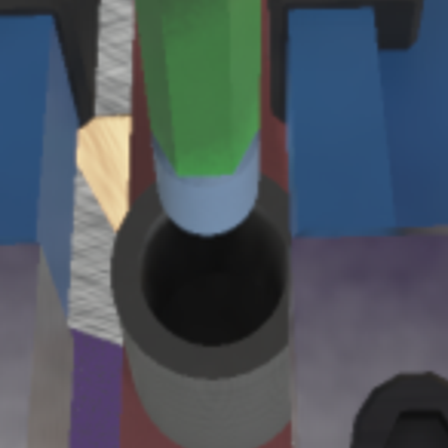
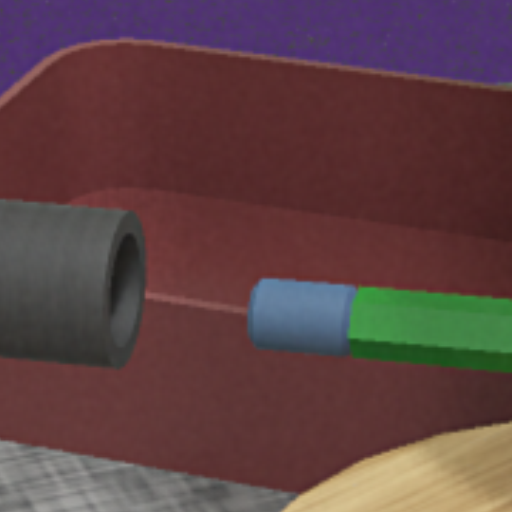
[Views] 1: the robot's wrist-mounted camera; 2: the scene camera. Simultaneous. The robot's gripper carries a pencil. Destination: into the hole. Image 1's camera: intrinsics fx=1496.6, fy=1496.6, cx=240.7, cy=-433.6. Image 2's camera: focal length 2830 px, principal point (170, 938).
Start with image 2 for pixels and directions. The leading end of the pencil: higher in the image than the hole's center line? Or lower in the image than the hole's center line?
lower
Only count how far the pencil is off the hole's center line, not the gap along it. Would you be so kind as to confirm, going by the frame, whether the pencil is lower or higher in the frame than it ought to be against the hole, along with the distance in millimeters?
Lower, 1.5 mm
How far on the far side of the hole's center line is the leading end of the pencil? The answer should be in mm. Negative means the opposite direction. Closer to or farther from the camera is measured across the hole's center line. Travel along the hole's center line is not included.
0.7
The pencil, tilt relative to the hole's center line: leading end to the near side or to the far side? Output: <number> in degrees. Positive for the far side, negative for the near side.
1
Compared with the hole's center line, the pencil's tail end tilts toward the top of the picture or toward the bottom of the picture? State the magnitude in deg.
0°
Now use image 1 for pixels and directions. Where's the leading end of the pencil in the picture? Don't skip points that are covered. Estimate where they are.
(208, 185)
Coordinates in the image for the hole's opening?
(213, 265)
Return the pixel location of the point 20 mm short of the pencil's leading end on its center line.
(203, 105)
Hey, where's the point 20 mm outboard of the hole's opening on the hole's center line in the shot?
(207, 198)
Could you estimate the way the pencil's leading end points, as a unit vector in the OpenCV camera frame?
[0.00, 0.66, 0.75]
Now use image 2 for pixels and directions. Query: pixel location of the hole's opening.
(125, 290)
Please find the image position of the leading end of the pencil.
(254, 313)
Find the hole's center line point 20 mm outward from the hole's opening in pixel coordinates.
(261, 303)
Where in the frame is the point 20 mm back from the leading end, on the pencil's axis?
(392, 325)
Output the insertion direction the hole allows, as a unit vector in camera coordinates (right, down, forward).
[-0.96, -0.14, 0.23]
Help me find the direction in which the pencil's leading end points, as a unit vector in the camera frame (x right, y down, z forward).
[-0.96, -0.14, 0.24]
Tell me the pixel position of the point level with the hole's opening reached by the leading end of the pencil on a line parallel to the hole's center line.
(125, 301)
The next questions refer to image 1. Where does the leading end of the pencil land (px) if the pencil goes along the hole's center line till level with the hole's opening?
(214, 249)
